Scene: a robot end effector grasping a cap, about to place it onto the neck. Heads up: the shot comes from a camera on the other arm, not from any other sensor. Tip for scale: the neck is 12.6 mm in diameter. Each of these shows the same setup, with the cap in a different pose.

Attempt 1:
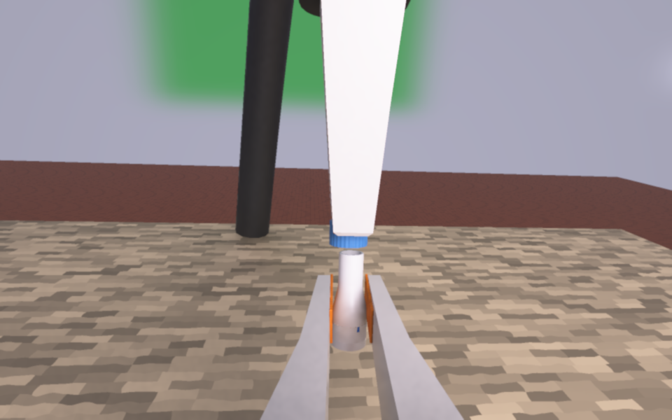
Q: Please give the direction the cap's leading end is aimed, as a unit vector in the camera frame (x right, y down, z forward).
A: [-0.03, 0.99, 0.10]
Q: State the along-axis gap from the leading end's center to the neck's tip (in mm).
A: 4.3 mm

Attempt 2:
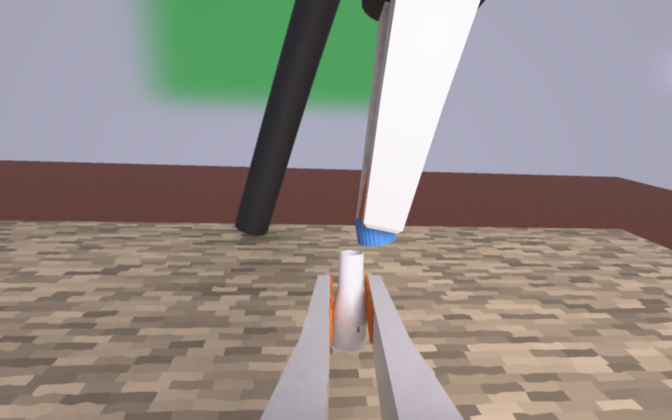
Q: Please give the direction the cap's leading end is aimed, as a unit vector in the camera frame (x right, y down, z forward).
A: [0.16, 0.97, 0.16]
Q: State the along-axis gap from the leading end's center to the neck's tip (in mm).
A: 6.5 mm

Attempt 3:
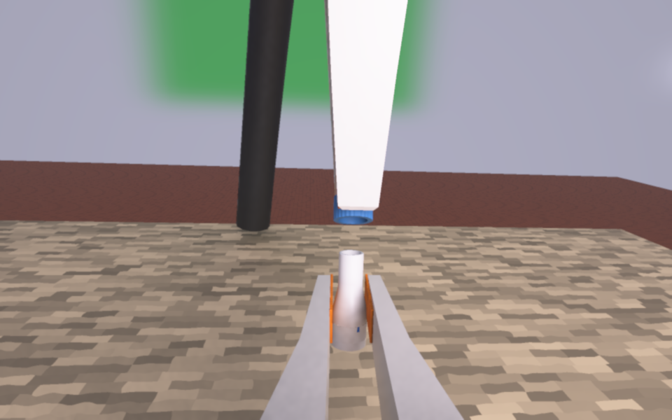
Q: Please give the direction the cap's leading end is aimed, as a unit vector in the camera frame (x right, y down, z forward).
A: [-0.01, 0.97, -0.26]
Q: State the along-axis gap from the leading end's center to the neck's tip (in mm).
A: 17.0 mm

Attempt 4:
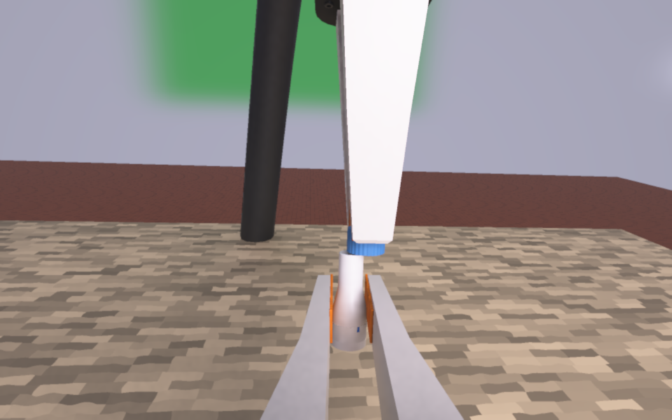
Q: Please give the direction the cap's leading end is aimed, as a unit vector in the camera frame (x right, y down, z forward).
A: [-0.03, 0.99, 0.13]
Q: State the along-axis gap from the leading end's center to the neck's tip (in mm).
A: 0.9 mm

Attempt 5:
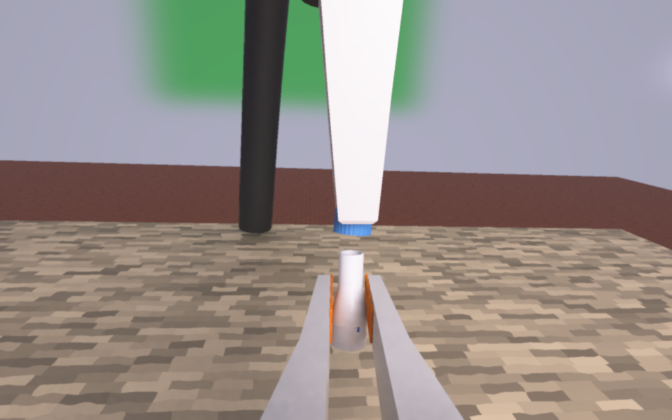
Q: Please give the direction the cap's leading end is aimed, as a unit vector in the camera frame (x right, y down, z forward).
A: [-0.08, 0.99, 0.07]
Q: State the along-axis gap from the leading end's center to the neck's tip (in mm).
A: 9.9 mm

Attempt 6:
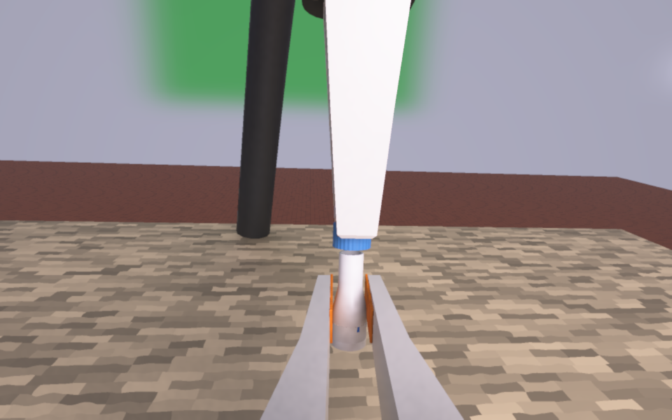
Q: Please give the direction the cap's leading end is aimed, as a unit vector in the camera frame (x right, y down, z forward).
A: [-0.03, 0.99, 0.10]
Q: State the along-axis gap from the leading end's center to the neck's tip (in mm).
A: 3.2 mm

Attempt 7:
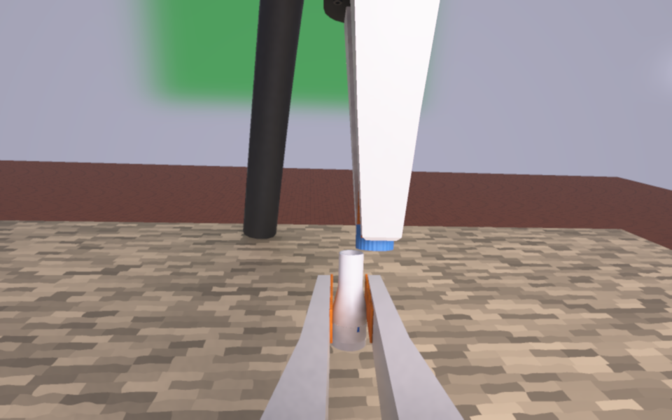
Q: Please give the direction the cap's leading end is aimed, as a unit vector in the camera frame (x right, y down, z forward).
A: [-0.02, 1.00, 0.02]
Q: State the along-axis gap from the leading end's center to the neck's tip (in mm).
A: 2.3 mm
